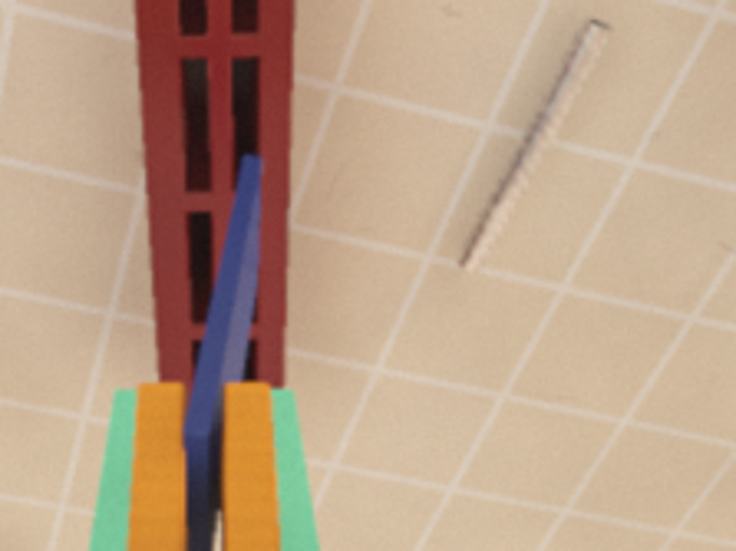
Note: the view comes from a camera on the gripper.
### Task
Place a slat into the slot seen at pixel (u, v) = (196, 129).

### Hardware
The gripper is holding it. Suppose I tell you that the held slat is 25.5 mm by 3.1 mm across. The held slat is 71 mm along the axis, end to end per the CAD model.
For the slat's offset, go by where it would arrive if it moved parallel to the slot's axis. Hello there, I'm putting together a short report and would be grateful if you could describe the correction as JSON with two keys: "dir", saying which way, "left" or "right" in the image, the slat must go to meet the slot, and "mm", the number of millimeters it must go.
{"dir": "left", "mm": 9.5}
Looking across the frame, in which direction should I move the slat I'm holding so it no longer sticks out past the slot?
To the left.
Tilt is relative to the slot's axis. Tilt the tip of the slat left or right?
Left
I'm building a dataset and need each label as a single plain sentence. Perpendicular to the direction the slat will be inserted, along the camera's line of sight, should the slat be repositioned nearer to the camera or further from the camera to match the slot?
It should be repositioned nearer to the camera.
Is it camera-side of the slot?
No.
